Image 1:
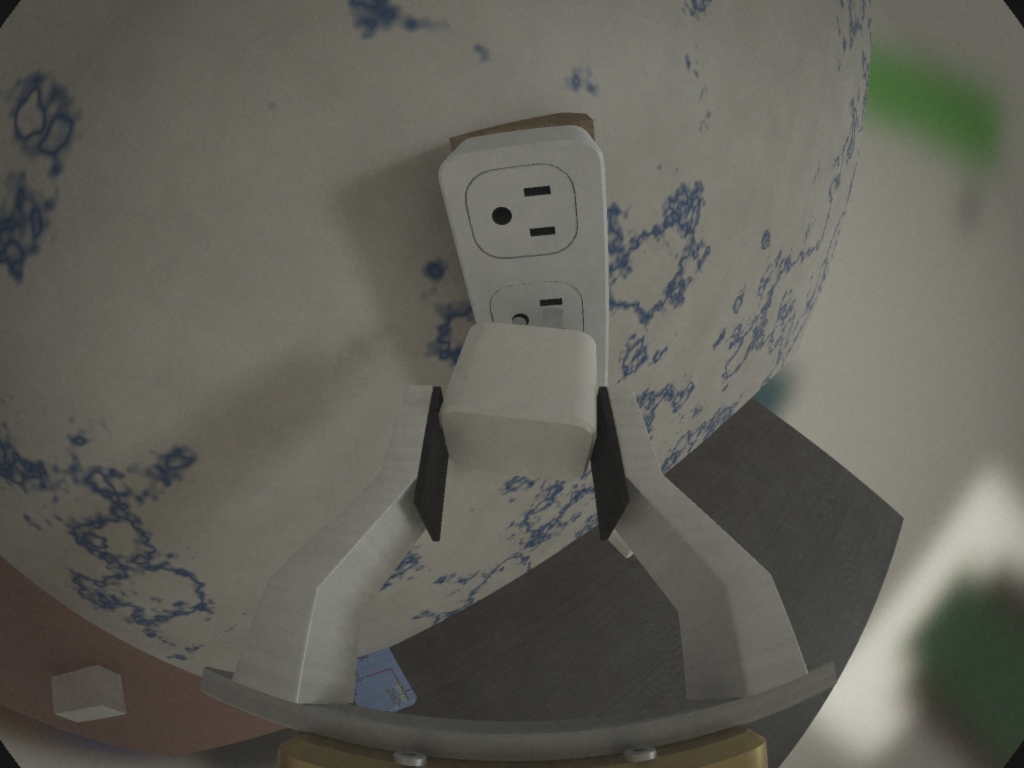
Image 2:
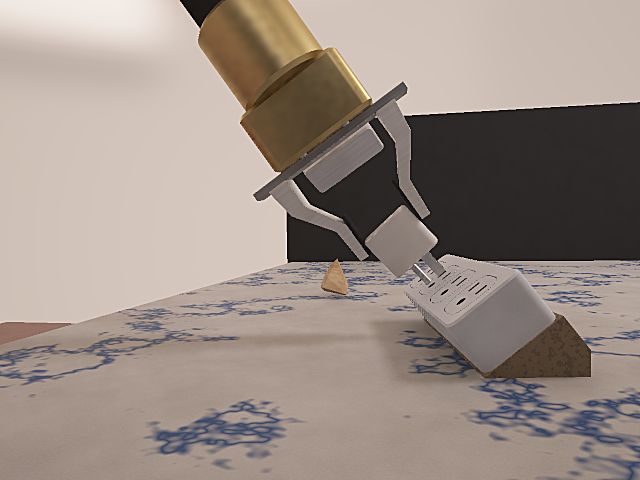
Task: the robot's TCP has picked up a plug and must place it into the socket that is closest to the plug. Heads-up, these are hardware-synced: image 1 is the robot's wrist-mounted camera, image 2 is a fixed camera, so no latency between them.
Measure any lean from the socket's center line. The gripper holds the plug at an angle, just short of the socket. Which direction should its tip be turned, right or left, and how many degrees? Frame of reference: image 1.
Left, 5 degrees
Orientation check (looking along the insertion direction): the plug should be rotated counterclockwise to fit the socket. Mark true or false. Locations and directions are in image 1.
True
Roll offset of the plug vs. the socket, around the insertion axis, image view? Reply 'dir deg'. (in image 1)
cw 9
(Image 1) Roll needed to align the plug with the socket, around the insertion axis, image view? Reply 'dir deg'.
ccw 9
